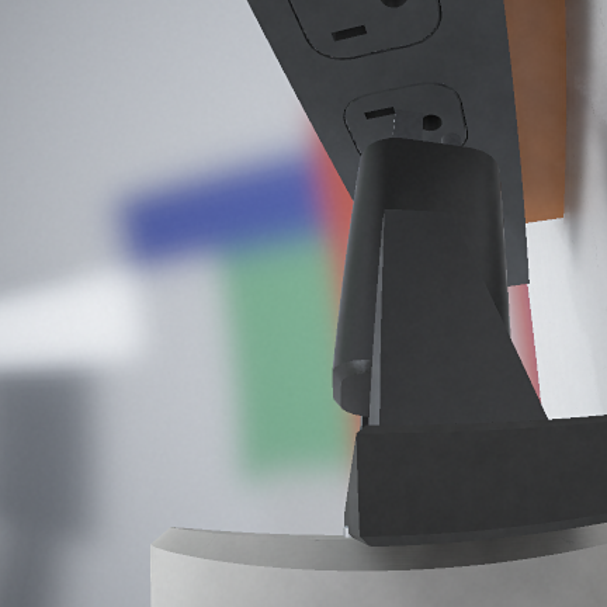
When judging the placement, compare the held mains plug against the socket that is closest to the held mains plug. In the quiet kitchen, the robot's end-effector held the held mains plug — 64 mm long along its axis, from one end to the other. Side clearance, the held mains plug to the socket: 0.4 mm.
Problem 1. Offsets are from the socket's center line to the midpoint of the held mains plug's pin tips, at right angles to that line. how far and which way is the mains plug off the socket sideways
5 mm right
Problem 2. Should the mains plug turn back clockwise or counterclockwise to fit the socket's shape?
counterclockwise
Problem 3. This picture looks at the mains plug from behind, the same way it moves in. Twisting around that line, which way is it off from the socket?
Clockwise.
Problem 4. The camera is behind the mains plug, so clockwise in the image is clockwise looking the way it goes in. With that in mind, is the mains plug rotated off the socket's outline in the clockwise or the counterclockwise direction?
It's rotated off in the clockwise direction.
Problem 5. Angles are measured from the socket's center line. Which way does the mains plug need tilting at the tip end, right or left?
Left
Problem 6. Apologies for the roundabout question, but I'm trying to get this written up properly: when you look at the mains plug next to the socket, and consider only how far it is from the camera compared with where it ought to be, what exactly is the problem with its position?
It's too close to the camera
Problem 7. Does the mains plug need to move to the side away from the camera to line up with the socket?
Yes
